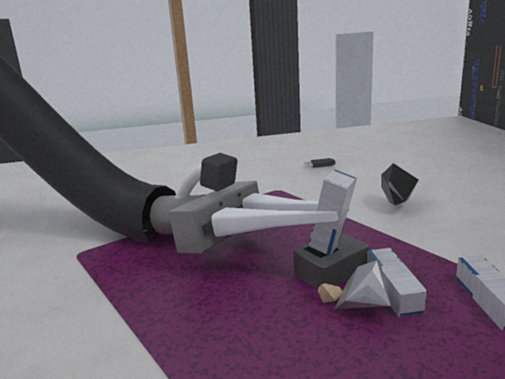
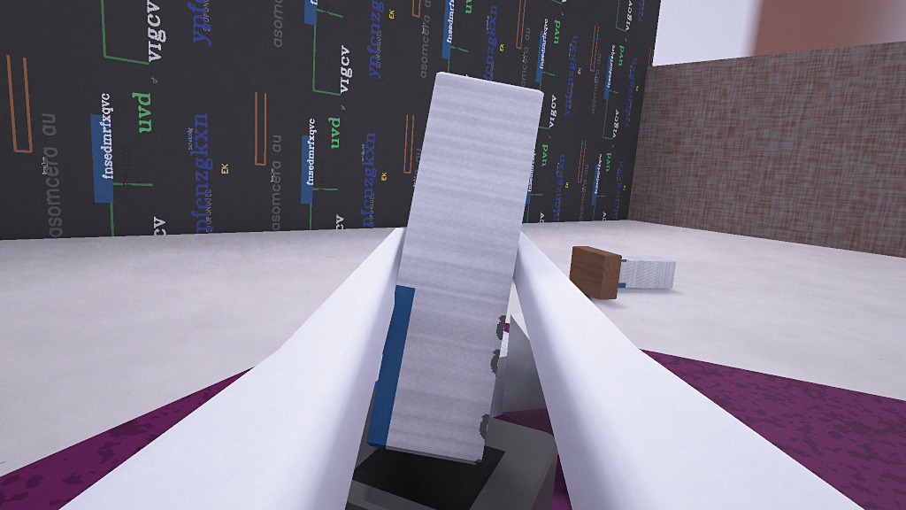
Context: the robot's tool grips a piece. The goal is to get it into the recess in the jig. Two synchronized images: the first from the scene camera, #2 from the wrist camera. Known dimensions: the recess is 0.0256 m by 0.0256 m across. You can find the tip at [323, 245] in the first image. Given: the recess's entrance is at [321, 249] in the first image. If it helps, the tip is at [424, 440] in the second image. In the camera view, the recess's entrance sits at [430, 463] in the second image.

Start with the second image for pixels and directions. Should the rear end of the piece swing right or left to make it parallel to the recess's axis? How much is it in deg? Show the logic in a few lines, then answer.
Tip at [424, 440]
50 mm back along its center line: [464, 216]
If it were straight, that would be at [439, 210]
The difference has a component of 26.7 px right
At about 4.7 px/mm, that's 26.7 / 4.7 = 5.7 mm
Its rear end leans asin(5.7 / 50) = 7° that way, so its tip points left
Answer: 7° left
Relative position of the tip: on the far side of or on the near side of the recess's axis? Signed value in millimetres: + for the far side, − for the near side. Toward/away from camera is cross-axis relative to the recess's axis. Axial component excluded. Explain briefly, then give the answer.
The second image: tip at [424, 440], recess at [430, 463]
The first image: tip at [323, 245], recess at [321, 249]
Let g be the gap along the axis, d the offset away from the second image's camera, and s the offset to the right in the second image
s ≈ -1.7 mm
In the second image it looks 4.5 mm out along the axis: 0.85 g + 0.53 d = 4.5
In the first image it looks 2.4 mm across the axis (right is positive): 0.92 d - 0.39 s = 2.4
Solving: g = 4.1 mm, d = 1.9 mm
Answer: 1.9
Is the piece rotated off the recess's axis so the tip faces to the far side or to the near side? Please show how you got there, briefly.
If it were straight, the piece would be seen about 60° from end-on
It's seen about 75° from end-on
Its rear end leans 75 - 60 = 15° to the far side, so its tip points to the near side
Answer: near side
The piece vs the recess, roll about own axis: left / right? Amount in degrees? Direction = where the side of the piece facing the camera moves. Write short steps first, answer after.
Across its tip, its midline runs from [376, 432] to [471, 449]
Matched to the recess, that would run from [382, 428] to [469, 454]
So it's rolled about 23° right
Answer: 23° right
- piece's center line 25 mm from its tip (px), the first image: [328, 224]
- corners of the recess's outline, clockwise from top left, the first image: [302, 248], [321, 240], [340, 249], [320, 258]
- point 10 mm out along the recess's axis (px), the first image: [321, 239]
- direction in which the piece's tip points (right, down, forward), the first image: [-0.11, 0.82, 0.56]
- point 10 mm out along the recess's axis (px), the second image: [433, 420]
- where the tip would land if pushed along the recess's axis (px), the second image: [423, 458]
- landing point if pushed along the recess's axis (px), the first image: [323, 248]
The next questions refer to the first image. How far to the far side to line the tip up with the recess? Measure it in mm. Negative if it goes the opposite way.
-0.8
